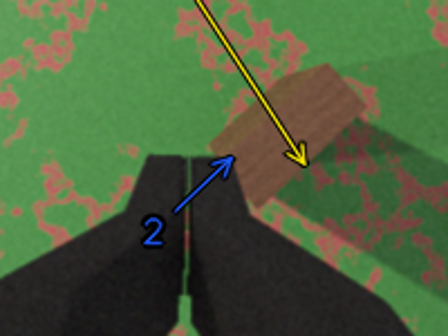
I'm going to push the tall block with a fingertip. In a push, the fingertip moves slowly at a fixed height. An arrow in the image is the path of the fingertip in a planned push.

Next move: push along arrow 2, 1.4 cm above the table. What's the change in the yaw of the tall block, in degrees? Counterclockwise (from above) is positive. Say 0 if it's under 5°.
0
